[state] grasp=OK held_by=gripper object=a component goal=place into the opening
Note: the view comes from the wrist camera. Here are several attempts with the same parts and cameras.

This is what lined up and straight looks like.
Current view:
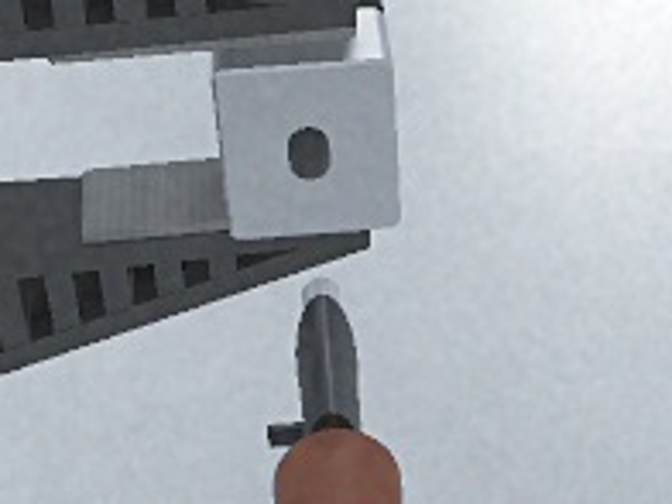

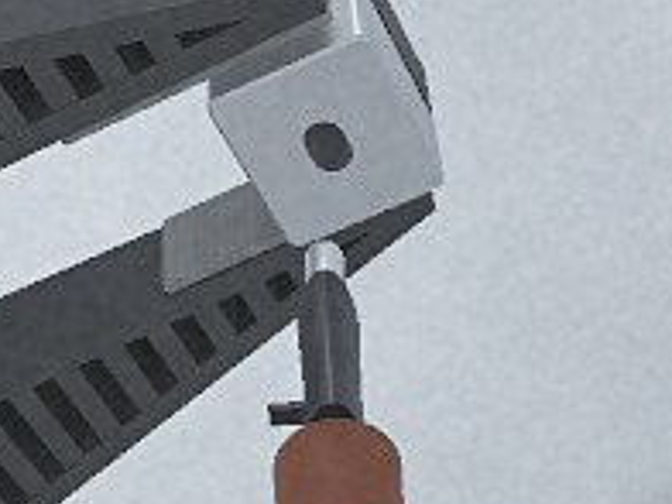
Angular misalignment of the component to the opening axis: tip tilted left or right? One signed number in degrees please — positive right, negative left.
+1
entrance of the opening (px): [328, 147]
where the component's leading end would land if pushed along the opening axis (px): [312, 112]

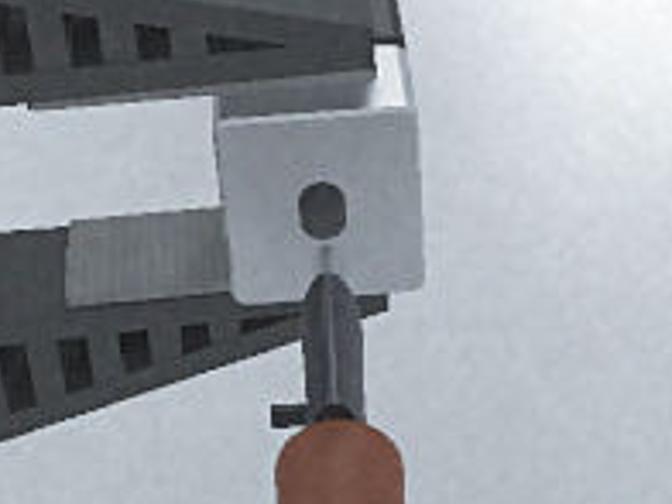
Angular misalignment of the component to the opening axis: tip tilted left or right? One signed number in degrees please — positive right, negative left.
+1
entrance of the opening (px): [322, 211]
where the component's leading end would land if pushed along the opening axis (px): [326, 239]
